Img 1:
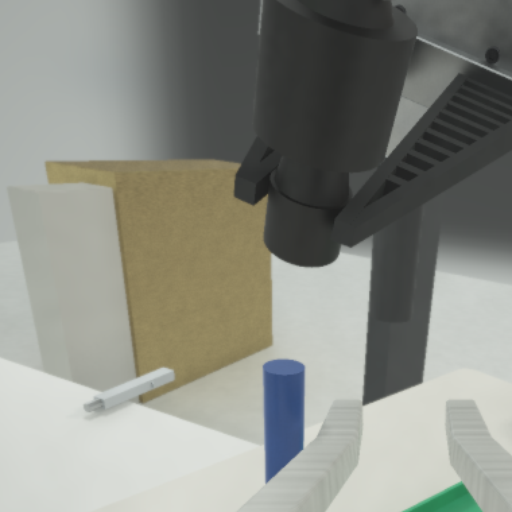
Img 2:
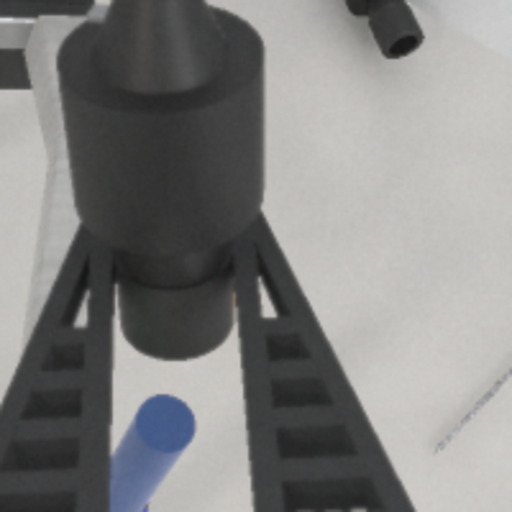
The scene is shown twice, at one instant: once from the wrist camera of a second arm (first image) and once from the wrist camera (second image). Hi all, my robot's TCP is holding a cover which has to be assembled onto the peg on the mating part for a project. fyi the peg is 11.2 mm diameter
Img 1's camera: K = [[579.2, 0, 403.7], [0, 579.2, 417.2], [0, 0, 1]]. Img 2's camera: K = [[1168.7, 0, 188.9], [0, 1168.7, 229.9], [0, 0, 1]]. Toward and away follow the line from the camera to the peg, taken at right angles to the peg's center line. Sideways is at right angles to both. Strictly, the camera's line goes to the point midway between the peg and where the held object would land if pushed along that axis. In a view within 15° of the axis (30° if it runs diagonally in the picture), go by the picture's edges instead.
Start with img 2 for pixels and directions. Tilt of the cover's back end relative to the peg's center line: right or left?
left
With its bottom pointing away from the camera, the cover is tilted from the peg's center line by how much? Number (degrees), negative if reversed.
-9
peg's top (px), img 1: (284, 366)
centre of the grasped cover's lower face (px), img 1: (301, 244)
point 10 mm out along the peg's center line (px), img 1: (284, 331)
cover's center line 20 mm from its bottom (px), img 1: (316, 163)
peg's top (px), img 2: (165, 423)
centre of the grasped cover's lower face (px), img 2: (177, 320)
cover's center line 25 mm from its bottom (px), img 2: (169, 196)
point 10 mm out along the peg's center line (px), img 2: (179, 402)
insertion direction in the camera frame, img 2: [-0.25, 0.50, 0.83]
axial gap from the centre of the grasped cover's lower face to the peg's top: 33.3 mm
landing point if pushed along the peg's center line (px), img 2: (132, 401)
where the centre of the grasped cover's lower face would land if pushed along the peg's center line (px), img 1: (300, 375)
